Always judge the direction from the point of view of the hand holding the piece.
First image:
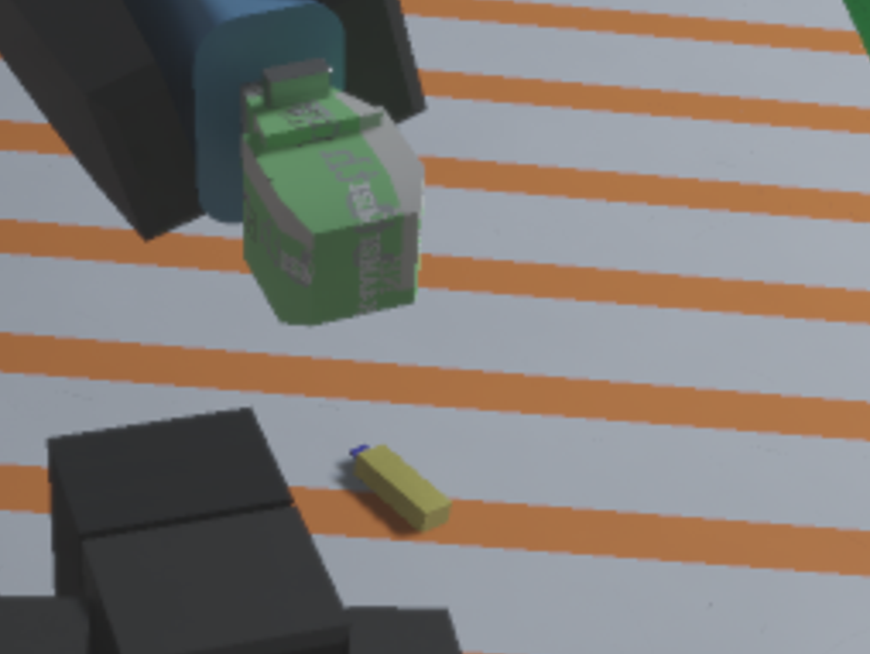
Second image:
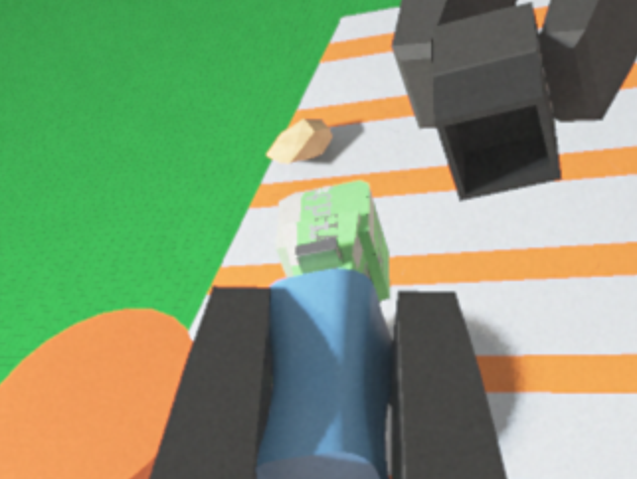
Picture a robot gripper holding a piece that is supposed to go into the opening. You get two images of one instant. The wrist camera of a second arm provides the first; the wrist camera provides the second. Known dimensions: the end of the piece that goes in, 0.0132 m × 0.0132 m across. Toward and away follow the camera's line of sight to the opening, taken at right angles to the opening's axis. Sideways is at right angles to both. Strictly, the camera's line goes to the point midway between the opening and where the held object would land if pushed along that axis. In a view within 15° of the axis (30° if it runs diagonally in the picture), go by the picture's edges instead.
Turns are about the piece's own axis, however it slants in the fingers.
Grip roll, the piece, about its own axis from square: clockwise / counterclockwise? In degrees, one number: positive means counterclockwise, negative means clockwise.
16

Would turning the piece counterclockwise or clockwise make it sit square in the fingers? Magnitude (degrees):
Clockwise, 16°
